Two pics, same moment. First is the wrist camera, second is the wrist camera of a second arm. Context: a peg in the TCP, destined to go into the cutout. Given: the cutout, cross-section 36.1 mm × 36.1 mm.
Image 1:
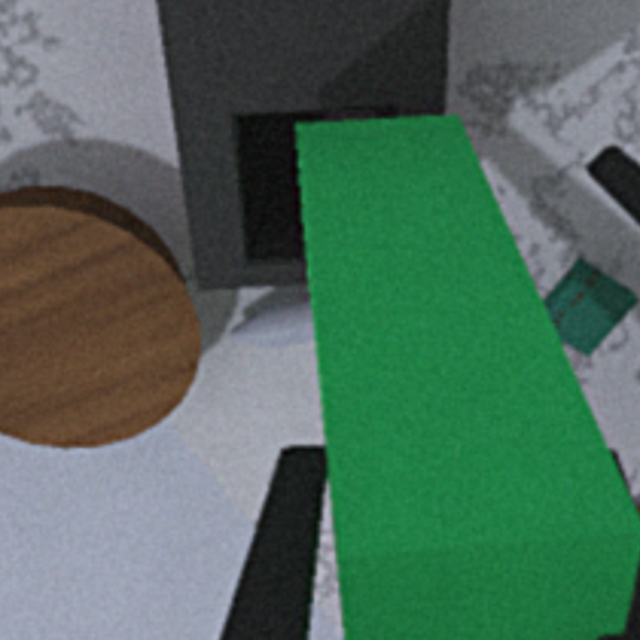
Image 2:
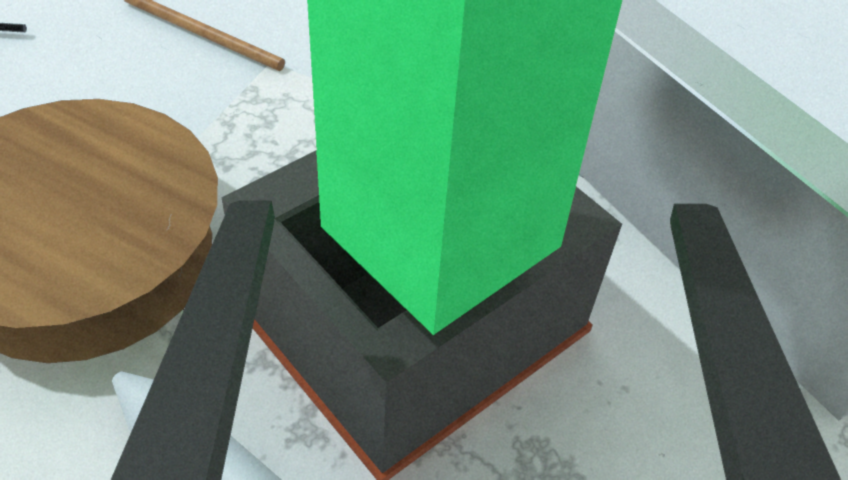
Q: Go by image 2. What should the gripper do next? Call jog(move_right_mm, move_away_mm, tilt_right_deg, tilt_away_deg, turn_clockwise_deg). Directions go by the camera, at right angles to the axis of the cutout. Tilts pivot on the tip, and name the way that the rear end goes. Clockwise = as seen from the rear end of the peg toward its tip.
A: jog(-10.4, 8.5, 1, -1, 1)
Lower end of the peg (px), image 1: (379, 196)
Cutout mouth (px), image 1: (319, 189)
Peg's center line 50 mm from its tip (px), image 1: (406, 309)
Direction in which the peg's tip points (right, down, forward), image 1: [-0.12, -0.66, 0.75]
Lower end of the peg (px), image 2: (440, 236)
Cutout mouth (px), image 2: (393, 231)
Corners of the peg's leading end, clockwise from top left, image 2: (321, 226), (447, 154), (560, 246), (433, 334)
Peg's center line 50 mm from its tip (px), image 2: (459, 36)
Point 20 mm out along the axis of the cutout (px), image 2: (395, 168)
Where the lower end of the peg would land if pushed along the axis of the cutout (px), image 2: (437, 264)
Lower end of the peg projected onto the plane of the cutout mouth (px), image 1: (374, 179)
